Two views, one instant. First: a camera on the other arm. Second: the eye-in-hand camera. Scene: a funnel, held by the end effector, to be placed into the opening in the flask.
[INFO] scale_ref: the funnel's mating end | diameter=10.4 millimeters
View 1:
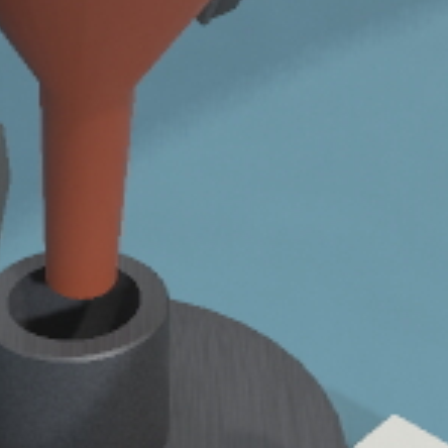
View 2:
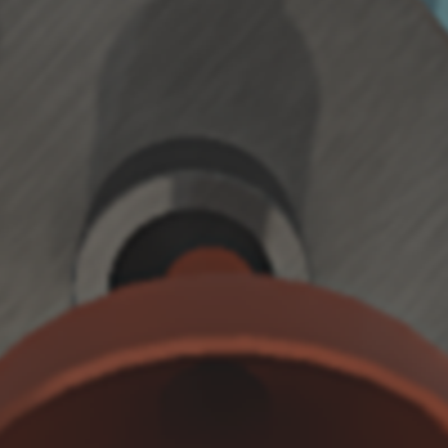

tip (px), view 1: (81, 276)
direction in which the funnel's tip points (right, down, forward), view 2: [0.00, -0.38, 0.93]
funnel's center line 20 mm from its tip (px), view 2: (213, 376)
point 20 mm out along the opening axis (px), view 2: (193, 354)
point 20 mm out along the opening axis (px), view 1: (68, 154)
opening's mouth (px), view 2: (192, 291)
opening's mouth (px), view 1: (74, 299)
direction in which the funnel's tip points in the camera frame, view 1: [-0.09, 0.83, 0.55]

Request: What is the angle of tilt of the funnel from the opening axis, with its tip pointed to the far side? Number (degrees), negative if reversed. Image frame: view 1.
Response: 4

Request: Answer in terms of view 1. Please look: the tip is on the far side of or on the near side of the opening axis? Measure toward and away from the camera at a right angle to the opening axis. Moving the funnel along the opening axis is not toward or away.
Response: far side
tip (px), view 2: (210, 291)
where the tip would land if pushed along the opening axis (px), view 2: (209, 285)
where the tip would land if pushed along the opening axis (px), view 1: (81, 291)

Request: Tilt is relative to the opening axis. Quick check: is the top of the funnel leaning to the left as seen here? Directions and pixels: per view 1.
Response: No.
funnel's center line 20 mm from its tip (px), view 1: (85, 136)
